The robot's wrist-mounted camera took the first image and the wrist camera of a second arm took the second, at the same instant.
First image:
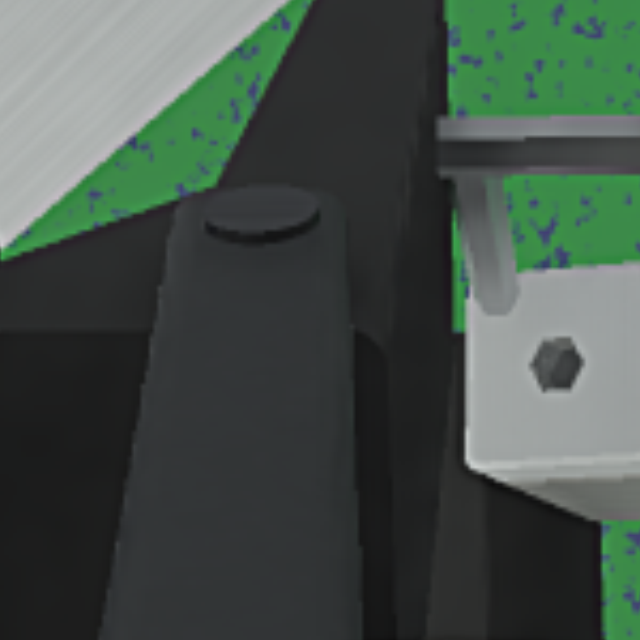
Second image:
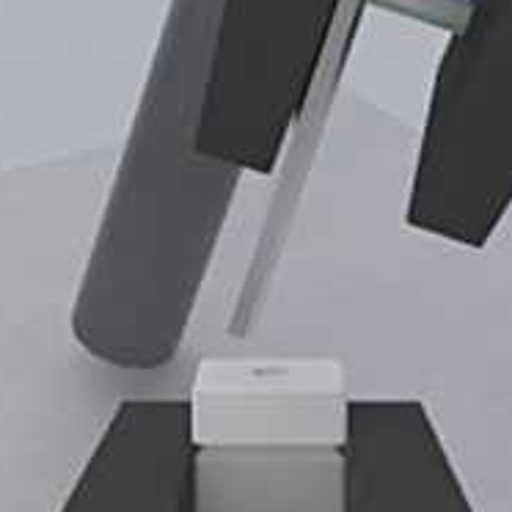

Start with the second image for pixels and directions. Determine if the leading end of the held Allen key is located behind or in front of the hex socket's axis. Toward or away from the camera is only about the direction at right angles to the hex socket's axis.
behind
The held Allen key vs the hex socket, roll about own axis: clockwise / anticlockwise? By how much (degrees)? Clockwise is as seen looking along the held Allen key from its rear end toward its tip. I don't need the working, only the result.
anticlockwise, 1 degree
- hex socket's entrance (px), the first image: x=556, y=364
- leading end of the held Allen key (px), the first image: x=496, y=294
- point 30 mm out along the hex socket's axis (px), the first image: x=358, y=252
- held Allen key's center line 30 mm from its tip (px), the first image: x=470, y=158
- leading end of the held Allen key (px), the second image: x=234, y=335
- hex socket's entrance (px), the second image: x=270, y=371
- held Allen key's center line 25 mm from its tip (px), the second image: x=328, y=59
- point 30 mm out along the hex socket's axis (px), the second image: x=269, y=11
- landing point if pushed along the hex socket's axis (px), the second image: x=234, y=362
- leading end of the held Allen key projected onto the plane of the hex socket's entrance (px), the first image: x=510, y=302
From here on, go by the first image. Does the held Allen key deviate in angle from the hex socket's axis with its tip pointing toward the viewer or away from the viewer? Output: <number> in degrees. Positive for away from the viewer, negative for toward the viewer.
16
